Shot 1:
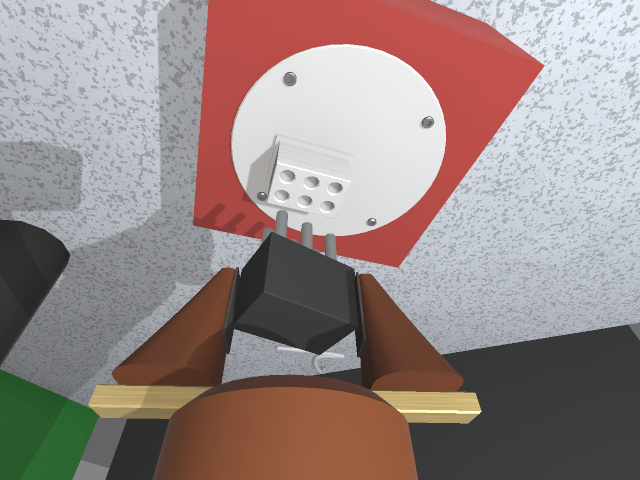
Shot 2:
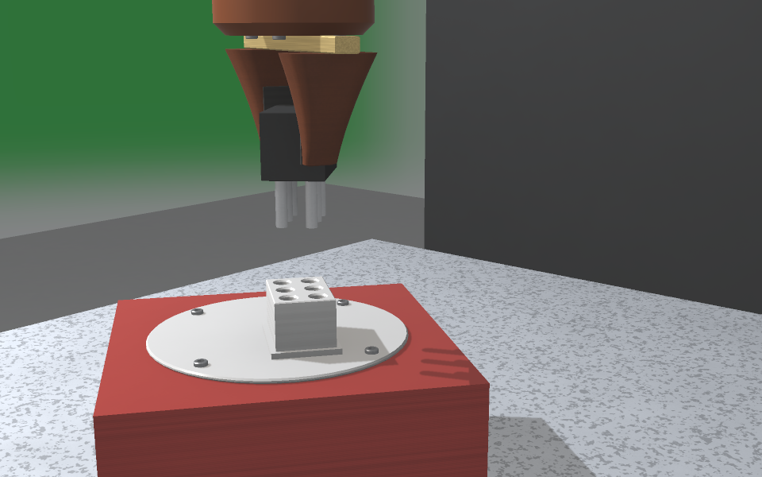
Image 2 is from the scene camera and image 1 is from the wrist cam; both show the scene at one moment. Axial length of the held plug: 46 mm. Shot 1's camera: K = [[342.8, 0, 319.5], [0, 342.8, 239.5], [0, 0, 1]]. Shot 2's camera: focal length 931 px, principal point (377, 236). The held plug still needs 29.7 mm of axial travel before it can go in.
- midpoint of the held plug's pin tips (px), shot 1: (299, 234)
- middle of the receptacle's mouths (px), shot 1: (307, 192)
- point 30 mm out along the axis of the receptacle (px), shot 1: (306, 234)
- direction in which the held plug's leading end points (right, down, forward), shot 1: [-0.01, -0.71, 0.71]
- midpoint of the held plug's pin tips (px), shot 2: (301, 220)
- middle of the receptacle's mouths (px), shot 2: (299, 288)
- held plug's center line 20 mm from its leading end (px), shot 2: (300, 172)
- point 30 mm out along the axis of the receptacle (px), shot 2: (298, 218)
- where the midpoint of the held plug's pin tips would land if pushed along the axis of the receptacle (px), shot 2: (303, 290)
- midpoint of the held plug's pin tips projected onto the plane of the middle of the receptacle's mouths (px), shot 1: (301, 193)
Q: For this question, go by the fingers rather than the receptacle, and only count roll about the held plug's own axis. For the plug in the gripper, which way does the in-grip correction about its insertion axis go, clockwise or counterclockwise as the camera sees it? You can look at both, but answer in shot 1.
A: counterclockwise
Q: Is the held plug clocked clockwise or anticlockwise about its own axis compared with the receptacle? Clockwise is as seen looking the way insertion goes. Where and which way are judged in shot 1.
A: clockwise
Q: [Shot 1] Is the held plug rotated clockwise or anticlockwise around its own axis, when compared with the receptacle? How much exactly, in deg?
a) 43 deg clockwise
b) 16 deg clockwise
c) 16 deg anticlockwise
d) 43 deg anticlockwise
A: b
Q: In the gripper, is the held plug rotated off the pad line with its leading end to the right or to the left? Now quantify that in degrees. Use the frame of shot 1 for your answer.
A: 0 deg
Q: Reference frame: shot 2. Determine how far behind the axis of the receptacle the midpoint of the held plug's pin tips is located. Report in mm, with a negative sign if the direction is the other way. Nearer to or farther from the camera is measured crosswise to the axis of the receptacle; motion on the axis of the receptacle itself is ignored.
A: -2.9
